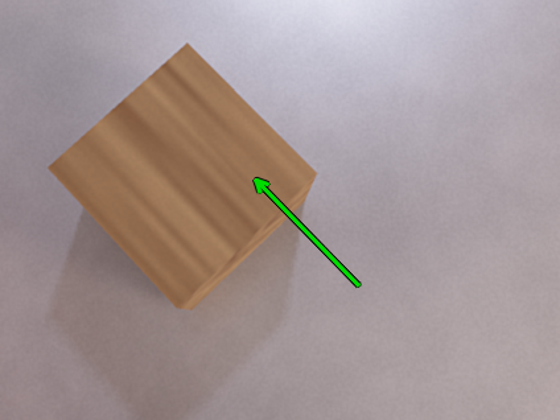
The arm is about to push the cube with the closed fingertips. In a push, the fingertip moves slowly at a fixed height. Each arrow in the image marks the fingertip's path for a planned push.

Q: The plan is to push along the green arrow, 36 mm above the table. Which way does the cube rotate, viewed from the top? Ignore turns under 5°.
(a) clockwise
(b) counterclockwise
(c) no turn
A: b
